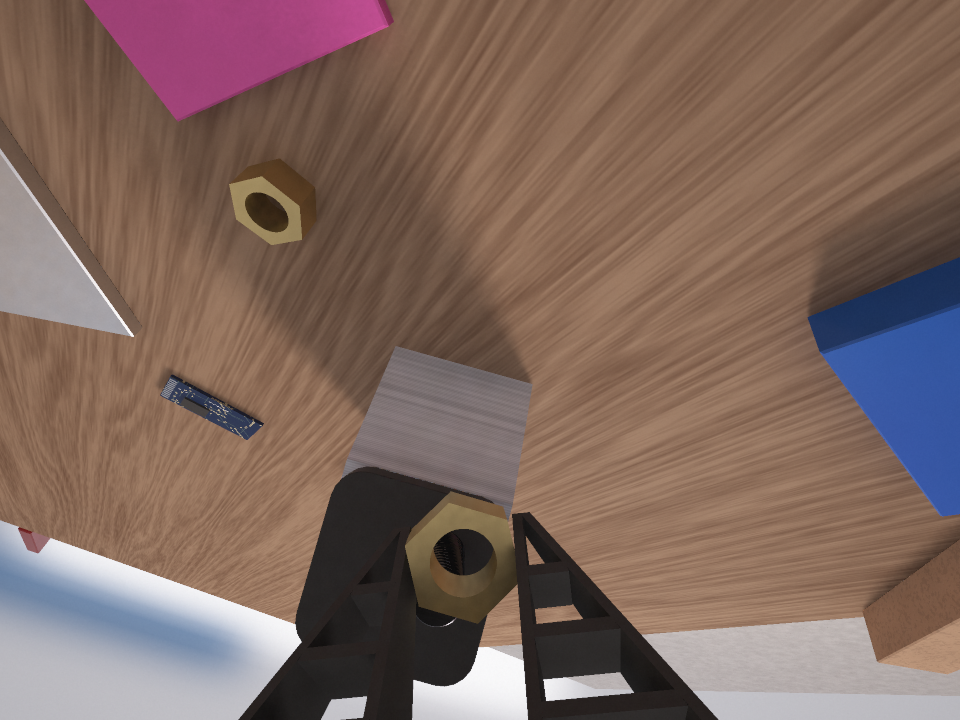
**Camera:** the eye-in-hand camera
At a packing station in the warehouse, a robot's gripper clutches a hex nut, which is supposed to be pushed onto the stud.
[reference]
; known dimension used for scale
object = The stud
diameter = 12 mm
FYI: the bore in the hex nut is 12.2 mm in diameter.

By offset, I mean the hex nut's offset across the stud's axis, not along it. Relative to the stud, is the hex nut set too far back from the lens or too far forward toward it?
Too far forward toward the lens, 15 mm.
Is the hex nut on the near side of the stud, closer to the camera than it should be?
Yes
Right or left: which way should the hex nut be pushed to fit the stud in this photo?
It should be pushed to the left.
